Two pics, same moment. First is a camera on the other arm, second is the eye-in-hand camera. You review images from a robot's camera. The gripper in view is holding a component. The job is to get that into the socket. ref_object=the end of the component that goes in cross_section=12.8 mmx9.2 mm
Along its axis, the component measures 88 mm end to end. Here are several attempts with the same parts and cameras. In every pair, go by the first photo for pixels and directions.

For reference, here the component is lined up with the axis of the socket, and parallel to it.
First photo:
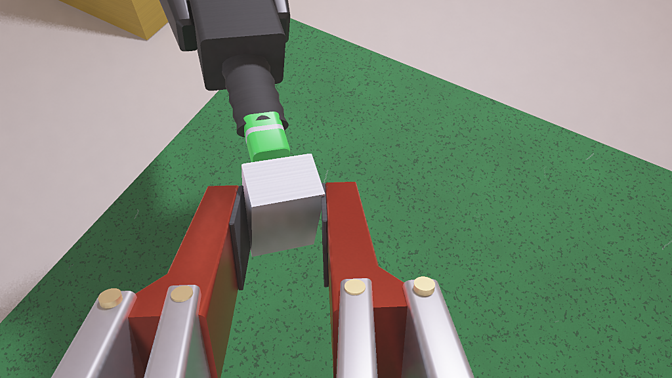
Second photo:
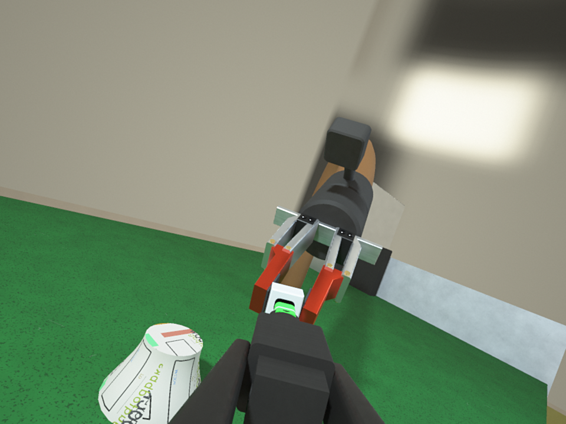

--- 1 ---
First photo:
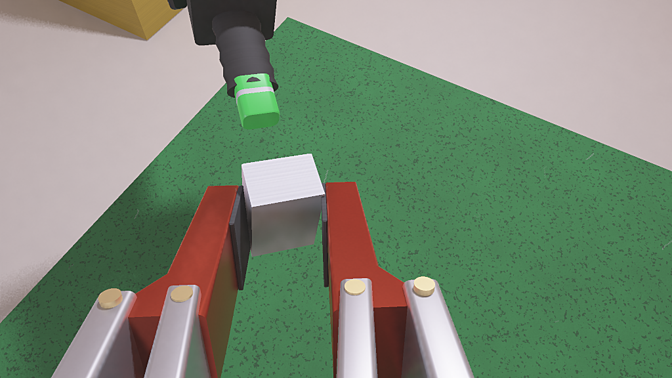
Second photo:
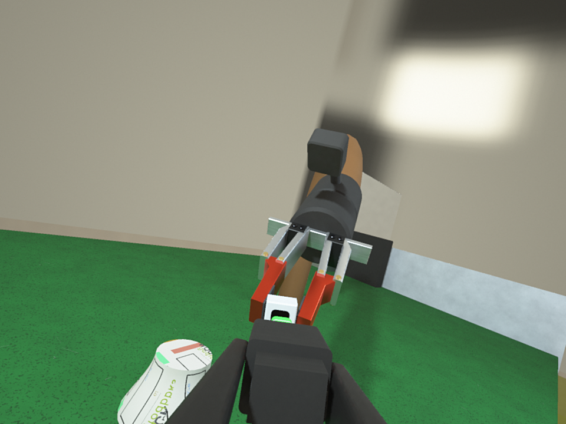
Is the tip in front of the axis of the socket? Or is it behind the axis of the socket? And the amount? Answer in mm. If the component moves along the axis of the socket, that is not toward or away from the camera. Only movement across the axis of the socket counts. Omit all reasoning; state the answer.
In front, 3.1 mm
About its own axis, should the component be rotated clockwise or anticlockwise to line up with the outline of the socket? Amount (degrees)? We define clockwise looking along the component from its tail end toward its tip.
0°
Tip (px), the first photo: (261, 121)
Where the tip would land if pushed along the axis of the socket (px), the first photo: (274, 169)
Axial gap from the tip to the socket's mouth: 20.6 mm

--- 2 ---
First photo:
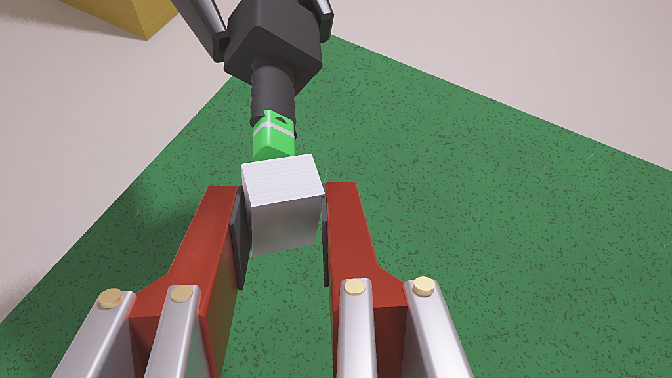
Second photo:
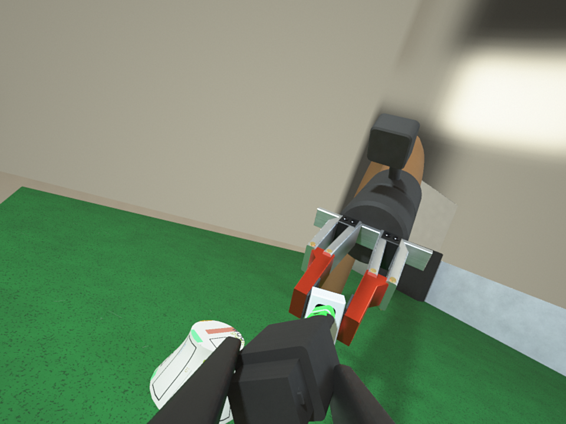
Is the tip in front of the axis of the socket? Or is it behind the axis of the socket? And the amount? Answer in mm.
In front, 1.4 mm
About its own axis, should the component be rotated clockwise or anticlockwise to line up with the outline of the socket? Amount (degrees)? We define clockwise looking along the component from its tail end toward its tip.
Clockwise, 31°
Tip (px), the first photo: (274, 158)
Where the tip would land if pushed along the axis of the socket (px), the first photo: (277, 171)
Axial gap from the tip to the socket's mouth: 5.4 mm

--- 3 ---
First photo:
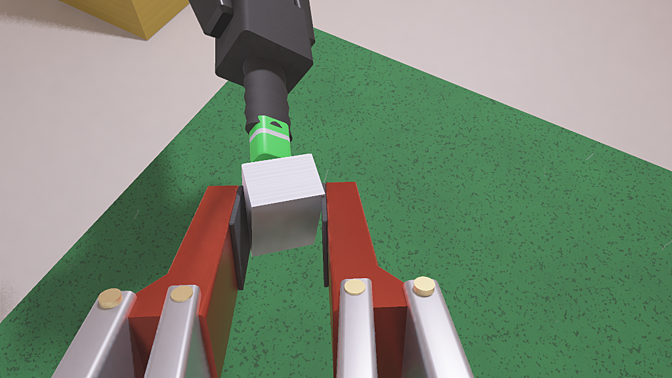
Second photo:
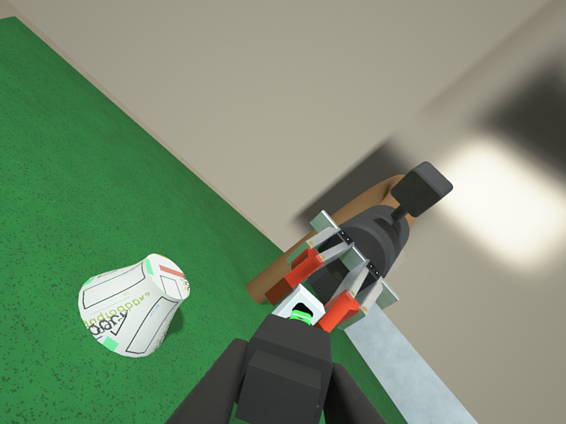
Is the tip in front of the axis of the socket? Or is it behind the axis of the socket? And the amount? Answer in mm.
Behind, 2.1 mm
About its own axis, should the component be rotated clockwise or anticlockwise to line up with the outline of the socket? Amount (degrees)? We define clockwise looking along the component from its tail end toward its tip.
Clockwise, 29°
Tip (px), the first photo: (271, 164)
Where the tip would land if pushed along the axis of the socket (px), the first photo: (275, 178)
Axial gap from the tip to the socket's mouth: 6.1 mm

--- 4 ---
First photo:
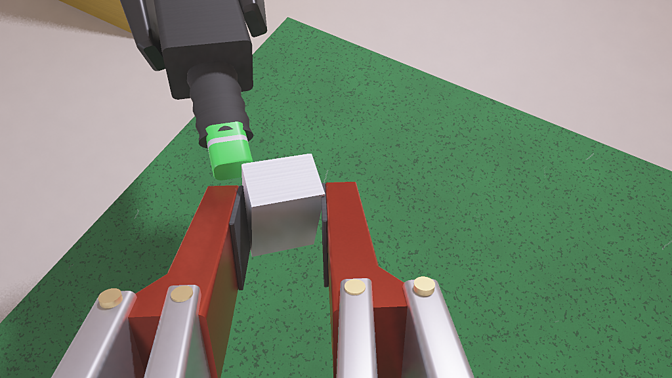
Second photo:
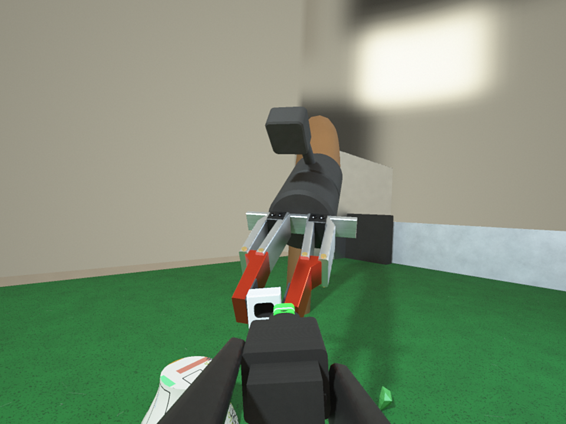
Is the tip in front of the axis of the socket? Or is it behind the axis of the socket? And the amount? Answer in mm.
In front, 2.1 mm
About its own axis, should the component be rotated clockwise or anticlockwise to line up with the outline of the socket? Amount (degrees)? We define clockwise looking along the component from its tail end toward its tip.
Anticlockwise, 1°
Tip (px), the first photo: (233, 170)
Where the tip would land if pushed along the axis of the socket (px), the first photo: (235, 180)
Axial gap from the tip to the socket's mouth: 4.0 mm
